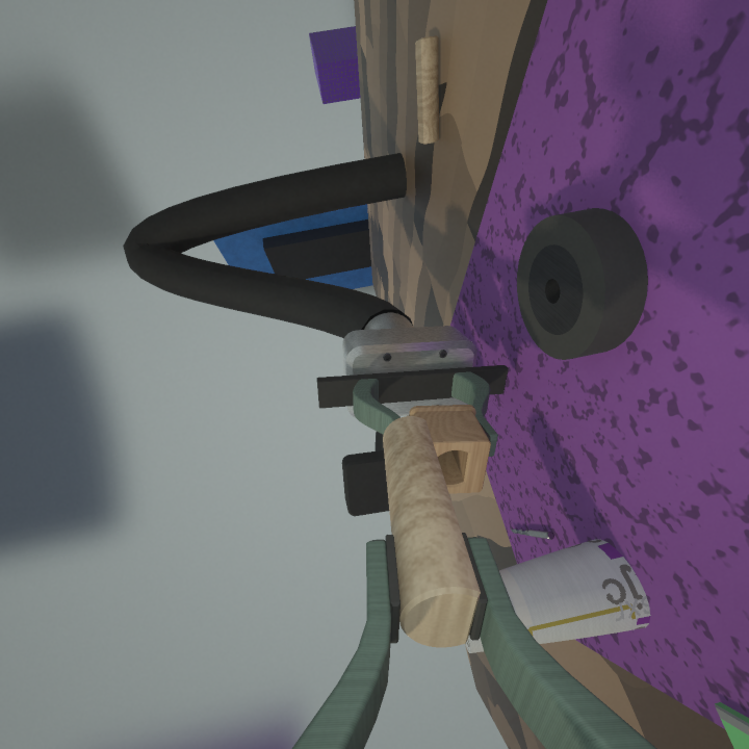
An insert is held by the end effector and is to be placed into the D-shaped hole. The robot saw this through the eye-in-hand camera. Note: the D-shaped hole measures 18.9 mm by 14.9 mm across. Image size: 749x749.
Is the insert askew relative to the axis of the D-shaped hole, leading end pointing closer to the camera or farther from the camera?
Farther
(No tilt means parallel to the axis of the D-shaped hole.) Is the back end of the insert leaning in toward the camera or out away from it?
toward
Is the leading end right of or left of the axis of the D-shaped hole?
Left
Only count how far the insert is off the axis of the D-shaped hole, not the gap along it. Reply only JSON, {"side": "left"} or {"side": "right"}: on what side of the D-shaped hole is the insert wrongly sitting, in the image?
{"side": "left"}
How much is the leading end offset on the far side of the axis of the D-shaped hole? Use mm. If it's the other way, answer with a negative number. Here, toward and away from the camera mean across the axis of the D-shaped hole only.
-30.2
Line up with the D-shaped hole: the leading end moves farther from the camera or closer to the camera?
Farther
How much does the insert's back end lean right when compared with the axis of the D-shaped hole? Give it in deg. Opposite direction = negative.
0
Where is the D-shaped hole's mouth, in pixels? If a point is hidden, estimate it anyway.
x=453, y=469
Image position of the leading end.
x=408, y=437
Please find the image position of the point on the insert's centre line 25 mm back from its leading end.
x=419, y=486
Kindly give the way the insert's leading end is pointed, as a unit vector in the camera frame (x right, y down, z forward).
[-0.03, -0.41, 0.91]
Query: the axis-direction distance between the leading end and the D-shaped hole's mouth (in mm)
9.8
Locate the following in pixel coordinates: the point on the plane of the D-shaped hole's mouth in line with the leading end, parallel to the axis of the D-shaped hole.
x=405, y=421
